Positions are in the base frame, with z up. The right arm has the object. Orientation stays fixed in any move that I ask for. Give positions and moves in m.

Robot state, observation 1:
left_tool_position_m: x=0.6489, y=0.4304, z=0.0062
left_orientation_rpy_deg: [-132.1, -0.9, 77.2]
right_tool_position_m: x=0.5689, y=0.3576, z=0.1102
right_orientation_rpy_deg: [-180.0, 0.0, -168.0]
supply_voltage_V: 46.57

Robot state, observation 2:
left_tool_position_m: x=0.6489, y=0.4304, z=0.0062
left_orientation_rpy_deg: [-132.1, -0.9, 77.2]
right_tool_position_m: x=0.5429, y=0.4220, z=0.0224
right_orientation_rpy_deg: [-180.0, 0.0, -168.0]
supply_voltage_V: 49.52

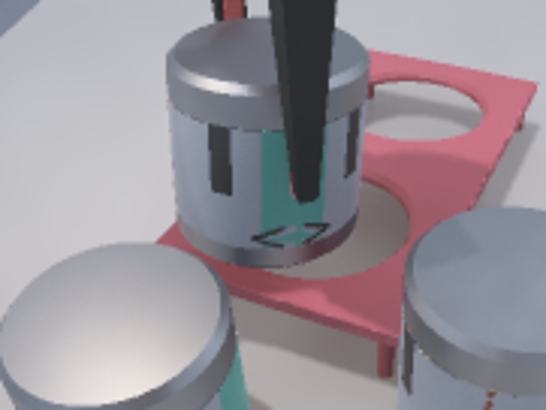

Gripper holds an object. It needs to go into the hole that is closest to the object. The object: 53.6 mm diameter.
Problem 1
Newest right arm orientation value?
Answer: [-180.0, 0.0, -168.0]
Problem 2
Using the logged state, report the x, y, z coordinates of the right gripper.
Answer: x=0.5429, y=0.4220, z=0.0224
